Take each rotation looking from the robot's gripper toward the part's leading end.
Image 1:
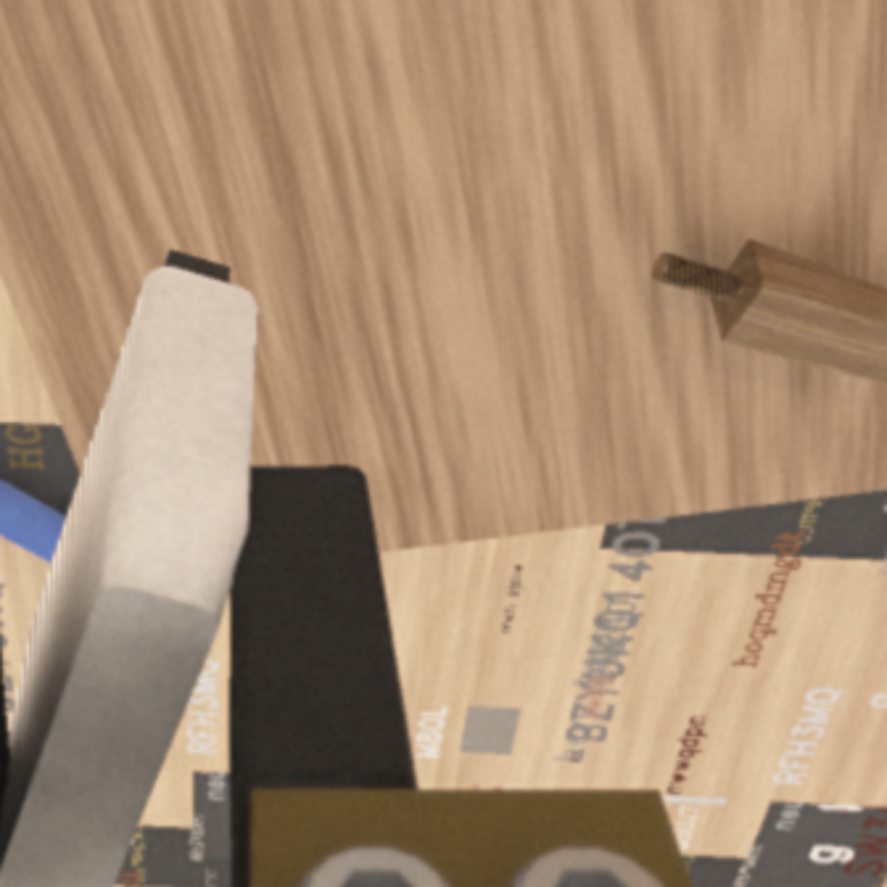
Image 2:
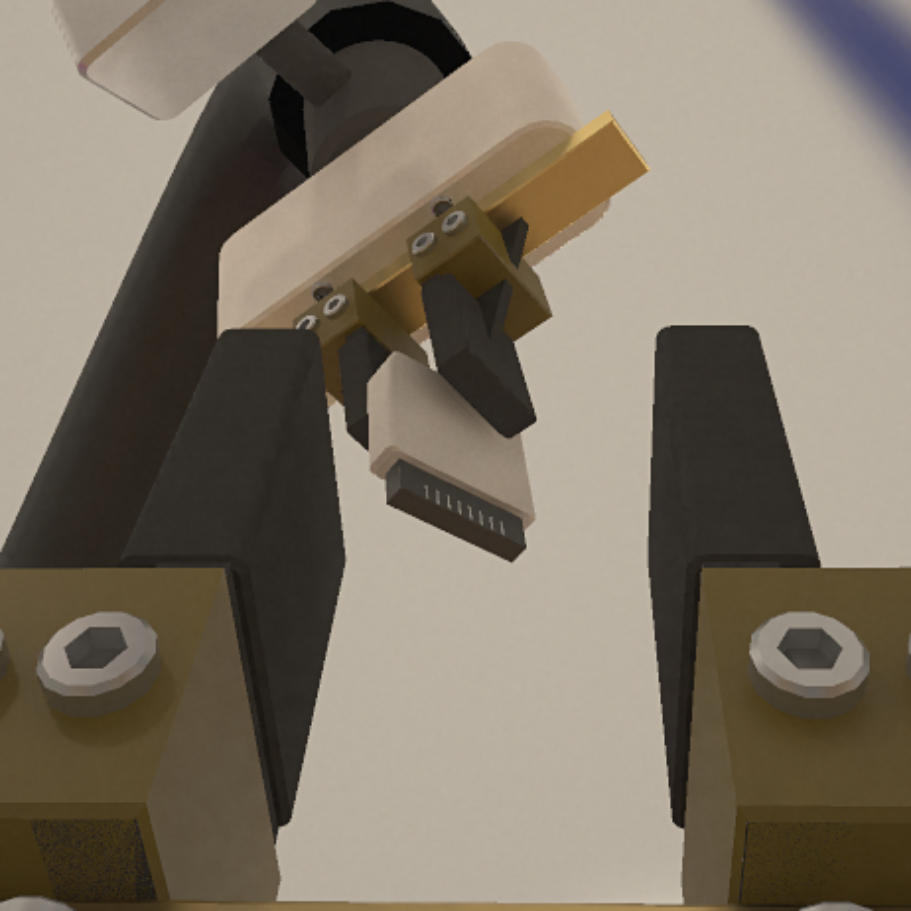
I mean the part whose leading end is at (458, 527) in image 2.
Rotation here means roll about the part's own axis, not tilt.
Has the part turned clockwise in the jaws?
Yes
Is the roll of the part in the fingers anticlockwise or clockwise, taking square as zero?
Clockwise
